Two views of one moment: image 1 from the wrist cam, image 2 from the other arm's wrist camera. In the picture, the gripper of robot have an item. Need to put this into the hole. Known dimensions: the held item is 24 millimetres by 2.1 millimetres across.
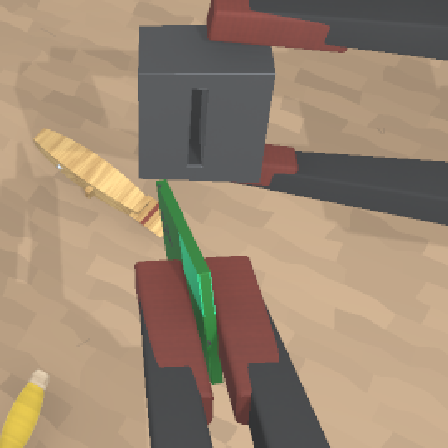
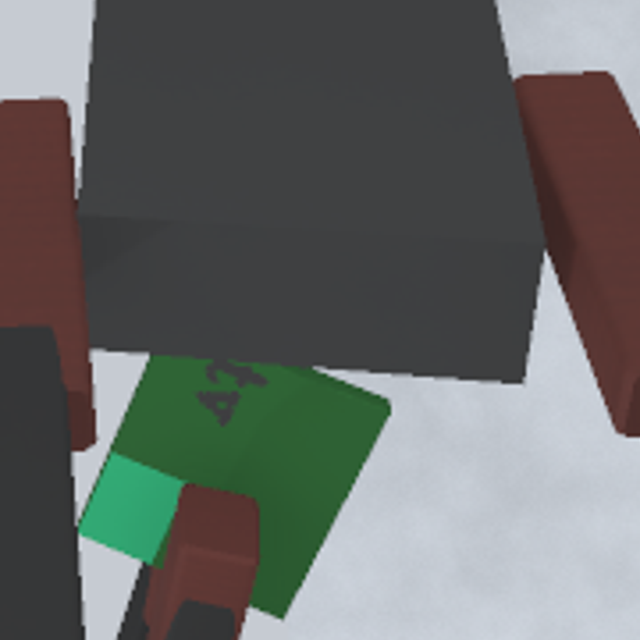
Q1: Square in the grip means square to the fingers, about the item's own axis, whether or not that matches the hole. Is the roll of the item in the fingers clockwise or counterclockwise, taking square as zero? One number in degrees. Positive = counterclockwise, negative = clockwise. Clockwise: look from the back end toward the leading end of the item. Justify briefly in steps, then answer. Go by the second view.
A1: Across its leading end, its midline runs from (168, 317) to (391, 405)
Square in the fingers, that would run from (168, 323) to (390, 398)
So it's rolled about 5° counterclockwise
Answer: 5

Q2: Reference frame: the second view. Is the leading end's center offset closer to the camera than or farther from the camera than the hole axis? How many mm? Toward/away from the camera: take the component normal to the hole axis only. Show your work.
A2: The second view: leading end at (278, 360), hole at (287, 222)
The first view: leading end at (167, 229), hole at (197, 129)
Let g be the gap along the axis, d the offset away from the second view's camera, and s the offset to the right in the second view
s ≈ -0.4 mm
In the second view it looks 14.0 mm out along the axis: 0.65 g - 0.76 d = 14.0
In the first view it looks -6.8 mm across the axis (right is positive): -1.0 d - 0.02 s = -6.8
Solving: g = 29.5 mm, d = 6.8 mm
Answer: farther, 6.8 mm

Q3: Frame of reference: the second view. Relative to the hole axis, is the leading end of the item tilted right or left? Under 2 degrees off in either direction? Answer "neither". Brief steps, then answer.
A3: Leading end at (278, 360)
10 mm back along its center line: (245, 429)
If it were straight, that would be at (276, 419)
The difference has a component of 30.6 px left
At about 9.67 px/mm, that's 30.6 / 9.67 = 3.2 mm
Its back end leans asin(3.2 / 10) = 19° that way, so its leading end points right
Answer: right

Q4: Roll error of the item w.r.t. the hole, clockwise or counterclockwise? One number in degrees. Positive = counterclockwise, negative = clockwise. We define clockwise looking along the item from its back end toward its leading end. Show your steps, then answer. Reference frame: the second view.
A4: Across its leading end, its midline runs from (168, 317) to (391, 405)
Matched to the hole, that would run from (168, 324) to (390, 397)
So it's rolled about 6° counterclockwise
Answer: 6

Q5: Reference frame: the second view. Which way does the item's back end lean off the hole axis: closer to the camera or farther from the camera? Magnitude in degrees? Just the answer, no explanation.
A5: closer, 14 degrees
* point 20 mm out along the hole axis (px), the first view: (200, 195)
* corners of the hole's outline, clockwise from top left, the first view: (192, 90), (207, 90), (201, 166), (188, 165)
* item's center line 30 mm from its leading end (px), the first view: (208, 323)
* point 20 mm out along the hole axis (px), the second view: (283, 360)
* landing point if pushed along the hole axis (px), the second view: (284, 166)
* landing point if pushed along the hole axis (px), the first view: (166, 129)
